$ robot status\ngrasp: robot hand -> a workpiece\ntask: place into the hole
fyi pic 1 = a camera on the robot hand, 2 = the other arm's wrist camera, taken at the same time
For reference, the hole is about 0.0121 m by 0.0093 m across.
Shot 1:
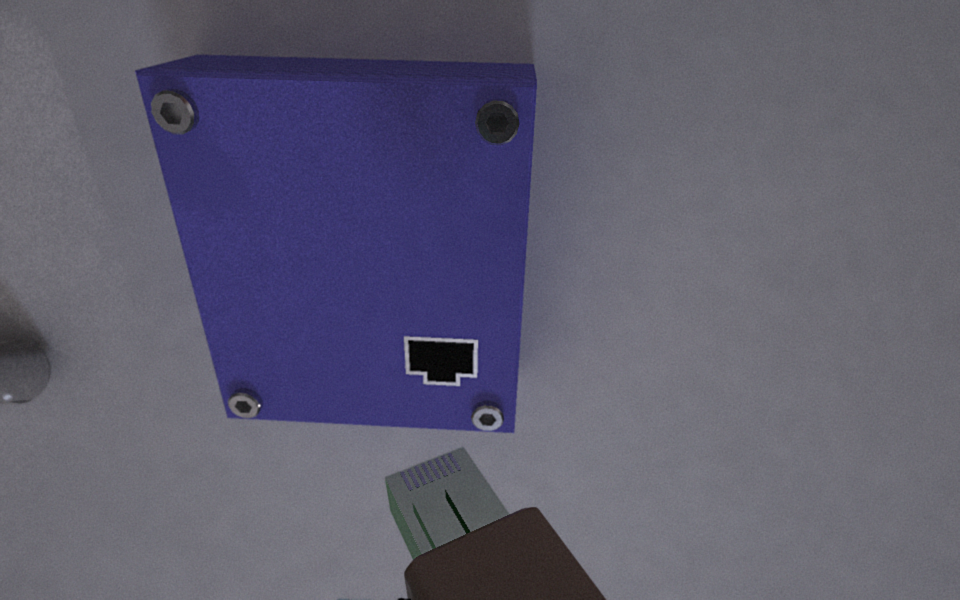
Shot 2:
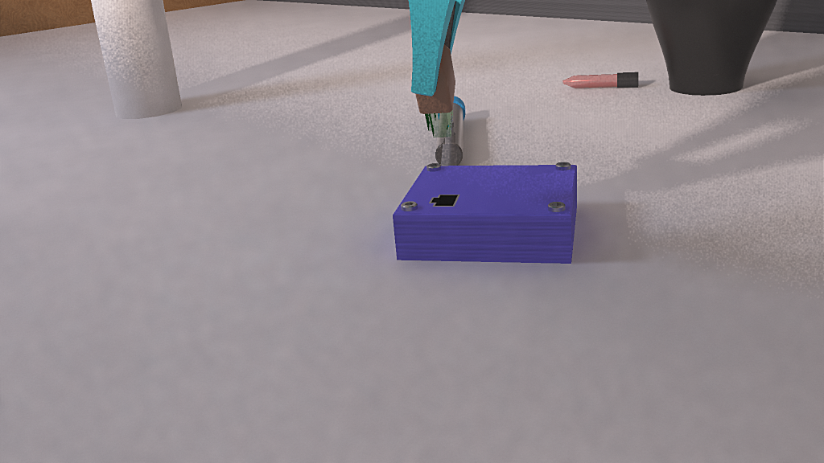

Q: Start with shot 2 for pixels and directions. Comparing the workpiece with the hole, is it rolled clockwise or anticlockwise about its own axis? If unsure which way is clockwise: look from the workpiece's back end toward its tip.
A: Anticlockwise

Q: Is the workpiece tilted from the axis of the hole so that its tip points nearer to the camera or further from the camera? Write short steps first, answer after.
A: If it were straight, the workpiece would be seen about 75° from end-on
It's seen about 45° from end-on
Its back end leans 75 - 45 = 30° nearer to the camera, so its tip points further from the camera
Answer: Further

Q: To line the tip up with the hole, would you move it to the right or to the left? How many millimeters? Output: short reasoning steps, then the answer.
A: Tip at (443, 126), hole at (446, 200)
Gap along the axis ≈ 30.3 mm
Pushed straight in, it lands at (448, 201)
Its miss has a component of 2.0 px to the right
Scale that way ≈ 2.55 px/mm
Offset = 2.0 / 2.55 = 0.8 mm
Answer: Left, 0.8 mm

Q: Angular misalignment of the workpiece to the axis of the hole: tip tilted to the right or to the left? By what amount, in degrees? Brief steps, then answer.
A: Tip at (443, 126)
10 mm back along its center line: (439, 107)
If it were straight, that would be at (441, 100)
The difference has a component of 2.4 px to the left
At about 2.7 px/mm, that's 2.4 / 2.7 = 0.9 mm
Its back end leans asin(0.9 / 10) = 5° that way, so its tip points to the right
Answer: Right, 5°

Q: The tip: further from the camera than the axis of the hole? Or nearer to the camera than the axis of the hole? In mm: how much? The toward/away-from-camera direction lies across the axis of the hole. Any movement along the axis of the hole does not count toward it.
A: Nearer, 1.6 mm

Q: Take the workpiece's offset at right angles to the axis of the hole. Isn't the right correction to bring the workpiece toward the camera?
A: No
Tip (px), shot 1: (426, 477)
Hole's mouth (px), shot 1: (441, 357)
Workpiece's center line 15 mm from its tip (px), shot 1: (474, 562)
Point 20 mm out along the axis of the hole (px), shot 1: (426, 431)
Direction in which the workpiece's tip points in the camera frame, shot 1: [-0.46, -0.44, 0.77]
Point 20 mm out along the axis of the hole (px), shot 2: (443, 151)
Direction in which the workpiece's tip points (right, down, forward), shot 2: [0.17, 0.60, 0.78]
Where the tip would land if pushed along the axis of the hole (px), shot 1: (448, 352)

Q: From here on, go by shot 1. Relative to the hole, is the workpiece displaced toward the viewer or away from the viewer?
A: Toward the viewer

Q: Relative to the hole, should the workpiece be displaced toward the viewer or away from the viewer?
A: Away from the viewer
